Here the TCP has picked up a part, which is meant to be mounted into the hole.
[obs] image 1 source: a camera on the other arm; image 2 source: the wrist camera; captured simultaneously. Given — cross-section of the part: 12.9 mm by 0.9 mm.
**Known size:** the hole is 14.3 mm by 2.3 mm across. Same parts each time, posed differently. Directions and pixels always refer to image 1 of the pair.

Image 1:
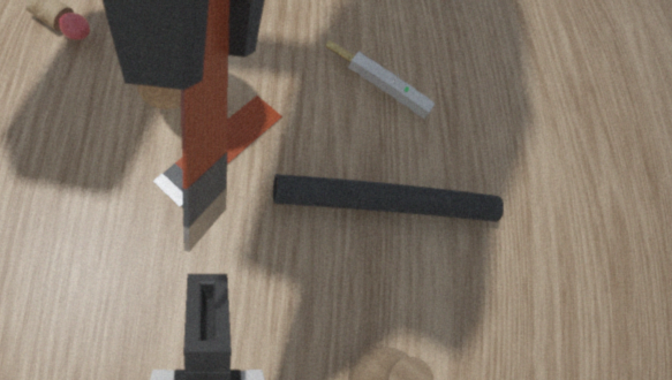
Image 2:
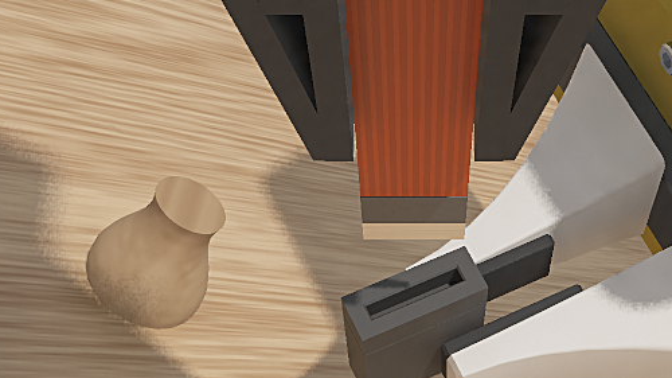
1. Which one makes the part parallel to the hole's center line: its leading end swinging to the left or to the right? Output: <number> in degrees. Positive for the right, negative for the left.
0

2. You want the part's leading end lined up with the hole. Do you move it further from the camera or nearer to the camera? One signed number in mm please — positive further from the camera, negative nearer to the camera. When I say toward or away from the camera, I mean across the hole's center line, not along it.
-0.2
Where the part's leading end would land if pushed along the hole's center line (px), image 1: (206, 308)
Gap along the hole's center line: 16.2 mm

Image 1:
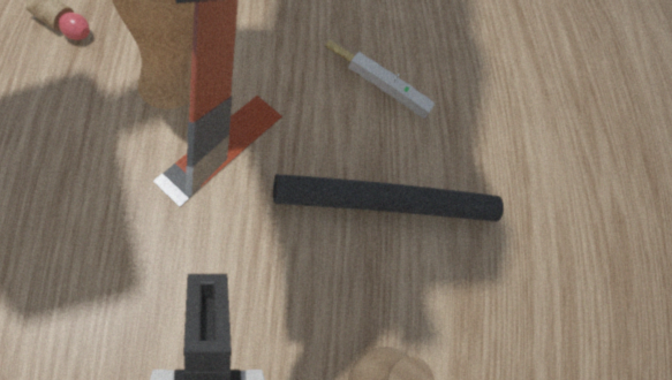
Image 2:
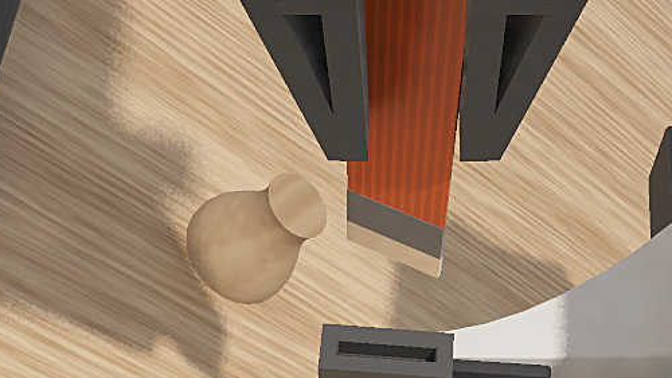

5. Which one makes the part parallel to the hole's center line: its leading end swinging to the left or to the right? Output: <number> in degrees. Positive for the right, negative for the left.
+3

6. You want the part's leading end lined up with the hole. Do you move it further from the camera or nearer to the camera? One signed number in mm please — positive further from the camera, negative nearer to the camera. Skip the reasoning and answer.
0.0
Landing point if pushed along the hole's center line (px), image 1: (207, 309)
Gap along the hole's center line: 25.2 mm
